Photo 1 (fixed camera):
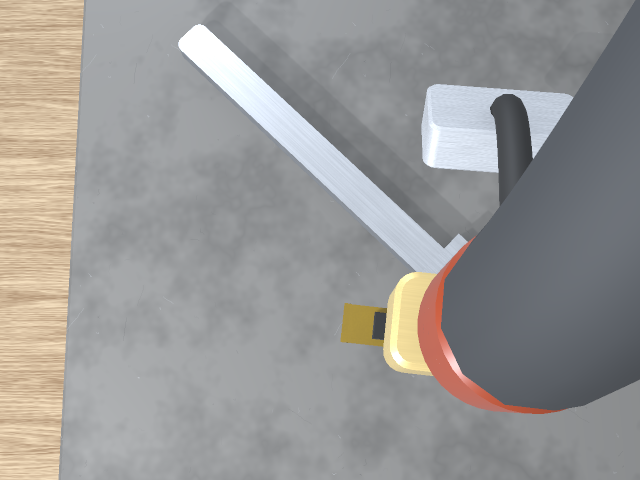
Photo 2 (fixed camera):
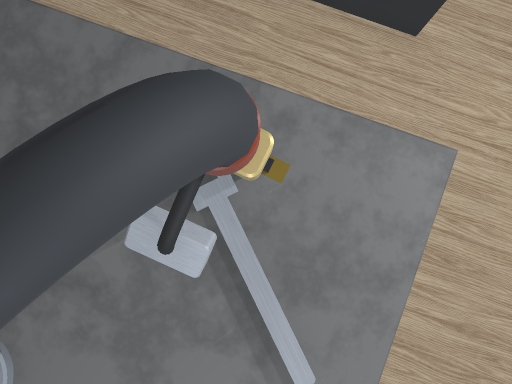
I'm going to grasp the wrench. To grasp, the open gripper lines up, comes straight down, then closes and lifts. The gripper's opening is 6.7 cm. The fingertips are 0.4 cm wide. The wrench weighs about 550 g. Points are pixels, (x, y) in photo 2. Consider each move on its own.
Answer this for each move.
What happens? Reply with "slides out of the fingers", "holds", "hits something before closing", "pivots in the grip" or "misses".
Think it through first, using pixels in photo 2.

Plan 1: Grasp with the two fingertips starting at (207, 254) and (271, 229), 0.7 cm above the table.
Way in: clear.
The fingers overlap it by 0.5 cm from their tips.
Width at the pads: 2.0 cm
Once gripped, the pads press on it head-on.
Weight: about 550 g
Center of mass: (246, 260), 2.0 cm horizontally from the middle of where it's gripped
The pads can hold that.
Answer: holds

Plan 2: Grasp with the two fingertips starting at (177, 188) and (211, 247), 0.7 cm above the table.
Way in: clear.
Between the pads: nothing. They close 0.4 cm to the side of it.
Answer: misses
